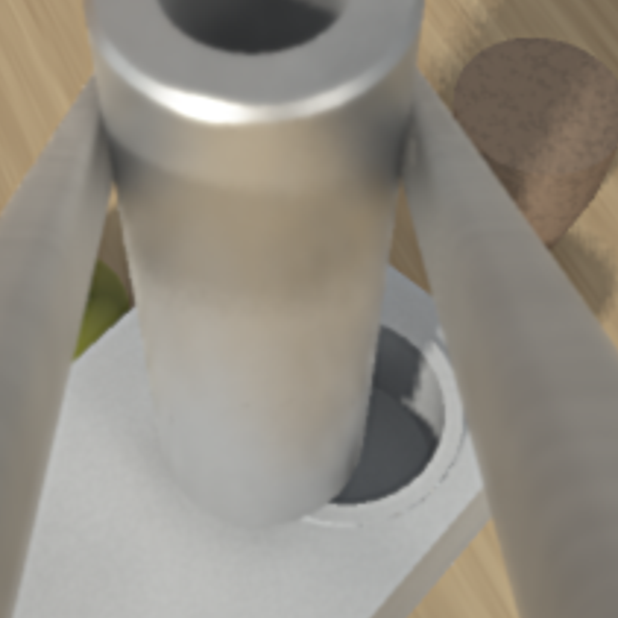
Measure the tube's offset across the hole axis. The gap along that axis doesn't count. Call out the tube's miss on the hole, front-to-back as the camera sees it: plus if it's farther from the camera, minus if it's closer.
-5.2 mm
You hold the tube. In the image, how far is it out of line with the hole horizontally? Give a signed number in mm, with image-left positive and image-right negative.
+12.7 mm
